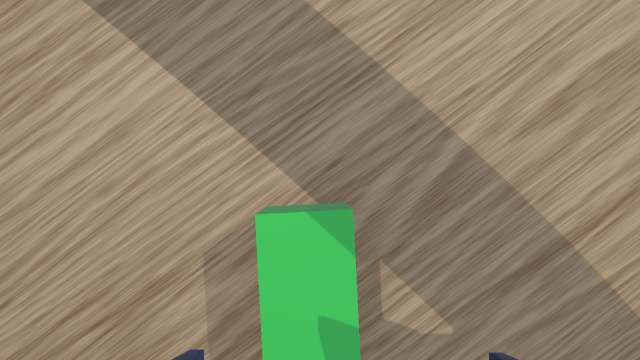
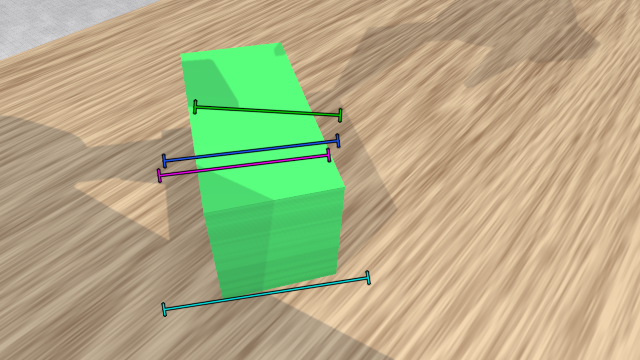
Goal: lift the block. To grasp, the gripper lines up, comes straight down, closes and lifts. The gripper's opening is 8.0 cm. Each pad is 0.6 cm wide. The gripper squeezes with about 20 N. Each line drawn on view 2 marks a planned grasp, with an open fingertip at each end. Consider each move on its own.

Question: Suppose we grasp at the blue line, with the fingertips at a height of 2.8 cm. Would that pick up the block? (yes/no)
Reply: yes

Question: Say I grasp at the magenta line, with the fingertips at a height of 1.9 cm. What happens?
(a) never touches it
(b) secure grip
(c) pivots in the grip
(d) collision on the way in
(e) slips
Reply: b
